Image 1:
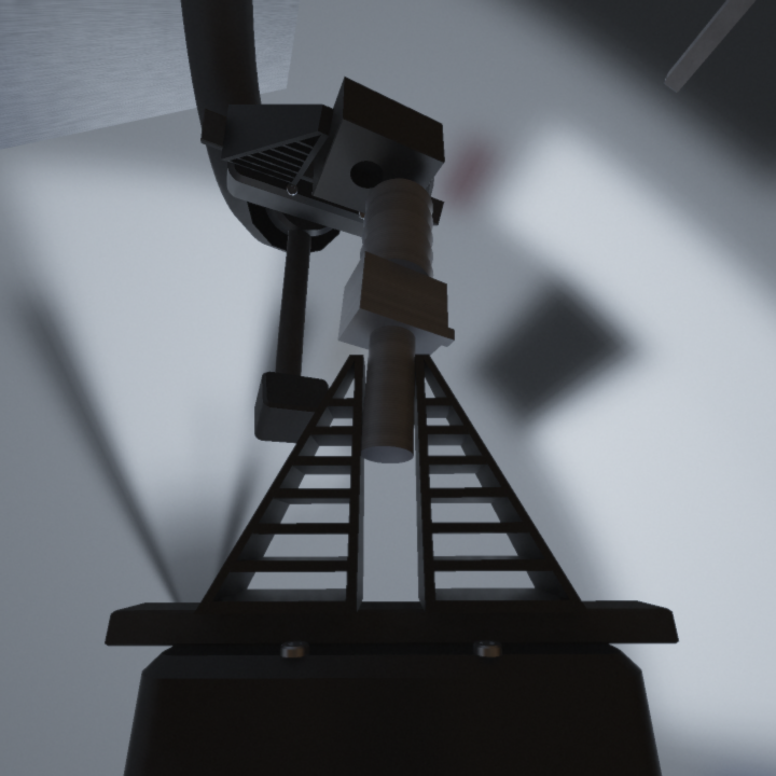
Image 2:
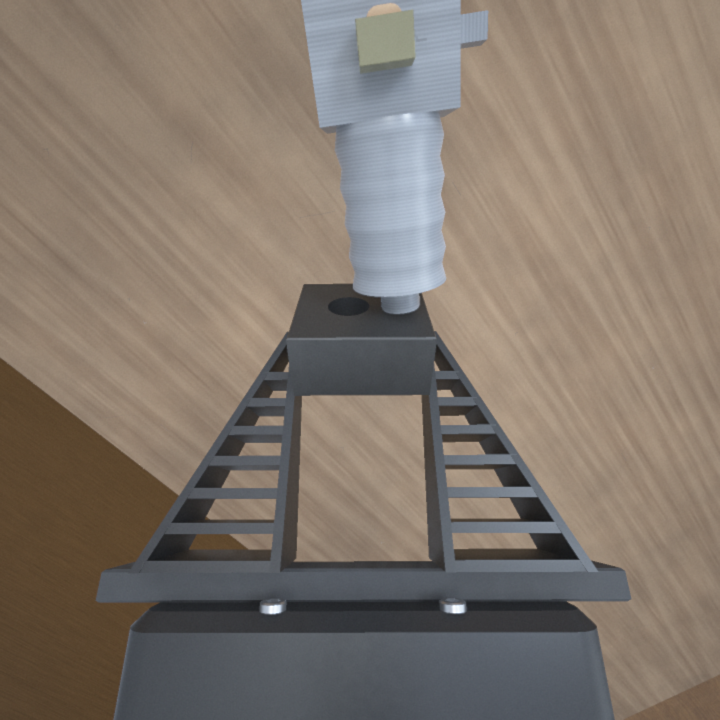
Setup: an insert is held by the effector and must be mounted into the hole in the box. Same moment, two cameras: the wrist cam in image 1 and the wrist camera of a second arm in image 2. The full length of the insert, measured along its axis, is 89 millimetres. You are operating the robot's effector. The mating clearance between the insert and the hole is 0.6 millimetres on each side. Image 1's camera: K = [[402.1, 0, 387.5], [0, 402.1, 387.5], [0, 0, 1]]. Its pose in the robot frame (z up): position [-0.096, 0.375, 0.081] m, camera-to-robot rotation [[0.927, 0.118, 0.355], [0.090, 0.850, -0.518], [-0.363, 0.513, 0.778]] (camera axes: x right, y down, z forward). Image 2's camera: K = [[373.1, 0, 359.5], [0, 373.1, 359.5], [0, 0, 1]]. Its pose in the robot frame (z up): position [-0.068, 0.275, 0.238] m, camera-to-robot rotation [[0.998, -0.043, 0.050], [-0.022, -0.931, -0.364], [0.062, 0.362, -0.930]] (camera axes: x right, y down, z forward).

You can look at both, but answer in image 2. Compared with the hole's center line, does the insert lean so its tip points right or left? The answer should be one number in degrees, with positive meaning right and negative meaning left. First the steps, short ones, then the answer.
Tip at (400, 307)
50 mm back along its center line: (381, 46)
If it were straight, that would be at (417, 36)
The difference has a component of 34.3 px left
At about 5.76 px/mm, that's 34.3 / 5.76 = 6.0 mm
Its tail end leans asin(6.0 / 50) = 7° that way, so its tip points right
=> 7
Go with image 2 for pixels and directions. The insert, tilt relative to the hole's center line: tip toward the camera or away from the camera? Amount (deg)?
toward, 7°
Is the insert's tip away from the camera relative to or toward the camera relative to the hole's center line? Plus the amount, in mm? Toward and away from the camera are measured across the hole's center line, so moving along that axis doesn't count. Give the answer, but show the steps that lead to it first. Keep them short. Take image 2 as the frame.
Image 2: tip at (400, 307), hole at (348, 306)
Image 1: tip at (399, 196), hole at (366, 175)
Let g be the gap along the axis, d the offset away from image 2's camera, and s the offset to the right in image 2
s ≈ 12.8 mm
In image 2 it looks -0.6 mm out along the axis: 0.9 g + 0.44 d - 0.03 s = -0.6
In image 1 it looks 5.8 mm out along the axis: 0.68 g - 0.66 d + 0.3 s = 5.8
Solving: g = 0.8 mm, d = -2.1 mm
=> toward, 2.1 mm
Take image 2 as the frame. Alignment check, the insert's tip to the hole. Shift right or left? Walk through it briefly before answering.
Tip at (400, 307), hole at (348, 306)
Gap along the axis ≈ 0.9 mm
Pushed straight in, it lands at (400, 310)
Its miss has a component of 52.0 px right
Scale that way ≈ 4.05 px/mm
Offset = 52.0 / 4.05 = 12.8 mm
=> left
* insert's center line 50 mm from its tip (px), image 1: (393, 318)
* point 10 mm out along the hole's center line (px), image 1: (366, 200)
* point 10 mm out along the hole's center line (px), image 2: (347, 267)
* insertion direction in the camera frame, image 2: [0.01, 0.82, 0.57]
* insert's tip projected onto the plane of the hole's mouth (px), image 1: (399, 194)
